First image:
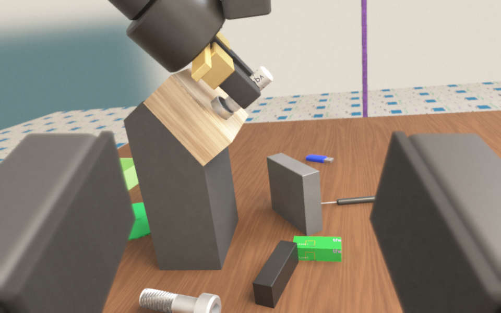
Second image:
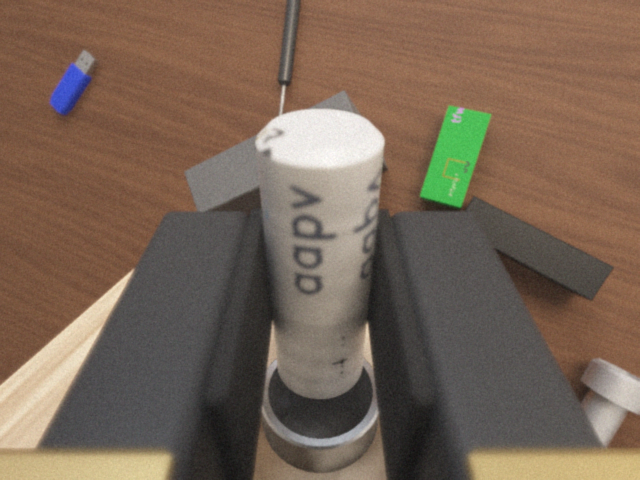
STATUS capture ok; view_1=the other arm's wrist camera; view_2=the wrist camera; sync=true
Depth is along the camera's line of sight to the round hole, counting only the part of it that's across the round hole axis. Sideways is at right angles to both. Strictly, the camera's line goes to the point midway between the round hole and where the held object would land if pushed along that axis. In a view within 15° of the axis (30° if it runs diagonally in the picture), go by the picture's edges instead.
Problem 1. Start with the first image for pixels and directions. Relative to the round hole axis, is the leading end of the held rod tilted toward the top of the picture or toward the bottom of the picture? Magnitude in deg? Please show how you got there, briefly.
Leading end at (229, 106)
30 mm back along its center line: (254, 84)
If it were straight, that would be at (254, 84)
The difference has a component of 0.2 px toward the bottom of the picture
At about 1.16 px/mm, that's 0.2 / 1.16 = 0.2 mm
Its rear end leans asin(0.2 / 30) = 0° that way
Final answer: 0 deg
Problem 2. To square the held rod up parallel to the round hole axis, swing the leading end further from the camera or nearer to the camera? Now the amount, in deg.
0 deg
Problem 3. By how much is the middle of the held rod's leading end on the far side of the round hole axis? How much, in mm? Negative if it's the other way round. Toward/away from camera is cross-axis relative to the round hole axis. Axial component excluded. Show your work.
The first image: leading end at (229, 106), round hole at (225, 104)
The second image: leading end at (319, 365), round hole at (320, 387)
Let g be the gap along the axis, d the offset away from the first image's camera, and s the offset downward in the first image
s ≈ 3.3 mm
In the first image it looks 1.8 mm out along the axis: 0.96 g + 0.3 d = 1.8
In the second image it looks -0.1 mm across the axis (right is positive): -0.93 d + 0.38 s = -0.1
Solving: g = 1.4 mm, d = 1.5 mm
Final answer: 1.5
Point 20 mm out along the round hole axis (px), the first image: (242, 90)
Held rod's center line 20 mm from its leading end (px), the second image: (319, 285)
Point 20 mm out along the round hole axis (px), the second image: (321, 309)
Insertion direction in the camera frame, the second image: [-0.01, 0.80, 0.60]
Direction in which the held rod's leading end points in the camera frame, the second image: [0.00, 0.81, 0.59]
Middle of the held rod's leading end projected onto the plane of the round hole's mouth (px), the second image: (319, 370)
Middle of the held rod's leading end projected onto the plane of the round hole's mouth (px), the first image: (228, 107)
